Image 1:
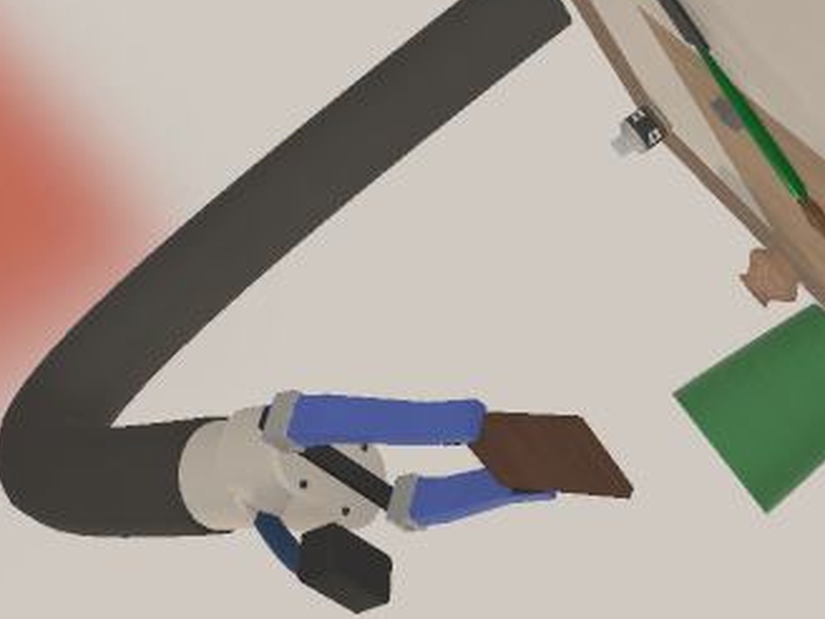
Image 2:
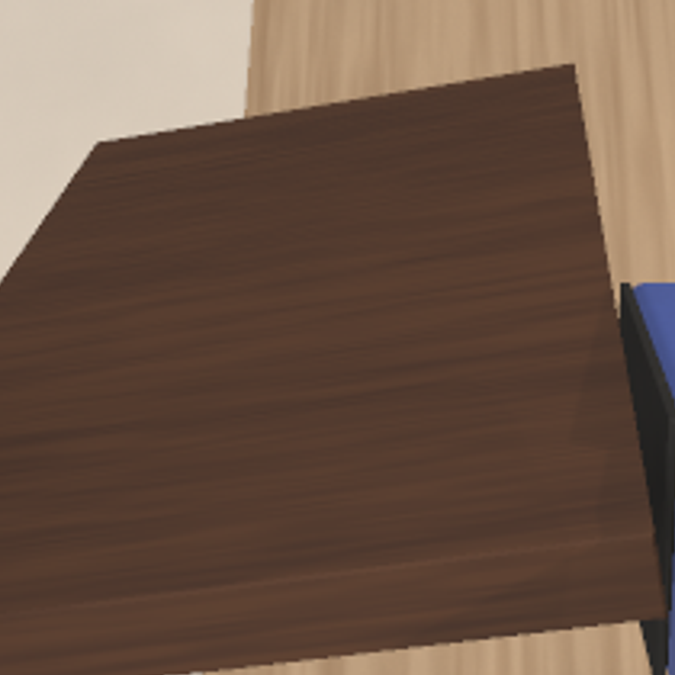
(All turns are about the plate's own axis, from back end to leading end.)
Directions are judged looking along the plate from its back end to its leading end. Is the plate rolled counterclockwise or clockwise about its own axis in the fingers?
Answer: counterclockwise

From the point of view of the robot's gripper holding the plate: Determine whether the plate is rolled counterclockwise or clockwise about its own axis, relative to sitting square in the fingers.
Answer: counterclockwise
